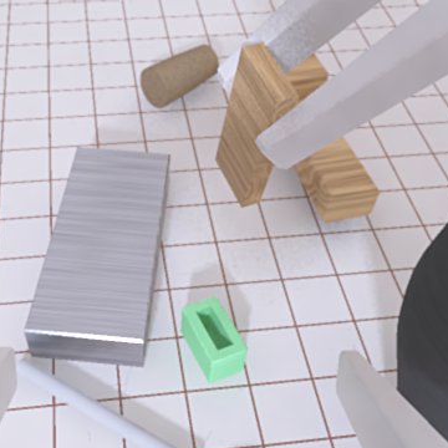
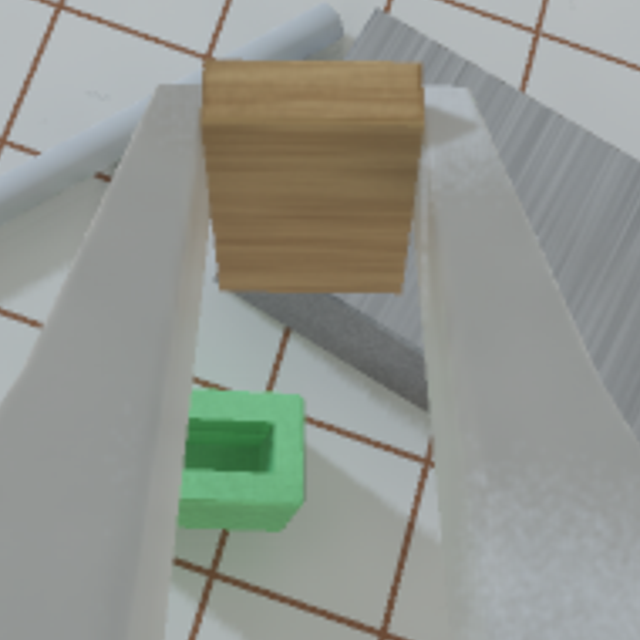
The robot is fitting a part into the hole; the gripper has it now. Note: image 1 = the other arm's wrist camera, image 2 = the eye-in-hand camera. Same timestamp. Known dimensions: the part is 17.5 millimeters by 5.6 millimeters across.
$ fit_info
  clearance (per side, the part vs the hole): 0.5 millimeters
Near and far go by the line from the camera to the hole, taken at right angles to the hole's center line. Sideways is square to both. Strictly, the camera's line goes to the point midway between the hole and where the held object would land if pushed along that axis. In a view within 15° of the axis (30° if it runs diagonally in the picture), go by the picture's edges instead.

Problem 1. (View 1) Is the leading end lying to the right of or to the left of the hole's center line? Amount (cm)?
right, 0.03 cm

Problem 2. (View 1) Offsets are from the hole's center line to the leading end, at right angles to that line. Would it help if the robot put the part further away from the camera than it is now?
No

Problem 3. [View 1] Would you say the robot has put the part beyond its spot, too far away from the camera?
Yes

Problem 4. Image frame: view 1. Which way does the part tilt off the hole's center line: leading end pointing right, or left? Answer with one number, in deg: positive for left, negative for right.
5

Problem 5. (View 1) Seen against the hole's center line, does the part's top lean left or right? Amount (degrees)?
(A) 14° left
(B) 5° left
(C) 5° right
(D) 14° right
C

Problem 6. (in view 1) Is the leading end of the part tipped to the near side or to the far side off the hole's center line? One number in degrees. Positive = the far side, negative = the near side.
9

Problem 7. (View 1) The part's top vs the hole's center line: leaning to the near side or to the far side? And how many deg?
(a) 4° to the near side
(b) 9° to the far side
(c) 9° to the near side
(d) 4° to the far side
c
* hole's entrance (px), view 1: [214, 327]
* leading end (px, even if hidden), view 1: [236, 181]
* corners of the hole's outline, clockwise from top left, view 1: [195, 311], [211, 306], [234, 344], [217, 350]
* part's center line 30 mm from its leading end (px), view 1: [260, 101]
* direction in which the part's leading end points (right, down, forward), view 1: [-0.09, 0.46, 0.88]
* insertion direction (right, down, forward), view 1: [-0.02, 0.60, 0.80]
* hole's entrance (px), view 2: [204, 444]
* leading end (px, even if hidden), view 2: [310, 266]
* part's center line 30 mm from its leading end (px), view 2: [312, 138]
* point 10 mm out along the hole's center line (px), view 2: [215, 423]
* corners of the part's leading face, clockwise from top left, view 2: [226, 242], [396, 244], [397, 291], [224, 288]
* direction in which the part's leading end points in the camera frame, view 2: [0.01, 0.51, 0.86]
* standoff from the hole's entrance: 7.00 cm
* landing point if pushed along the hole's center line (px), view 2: [210, 452]
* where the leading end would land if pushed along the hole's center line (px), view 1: [215, 325]
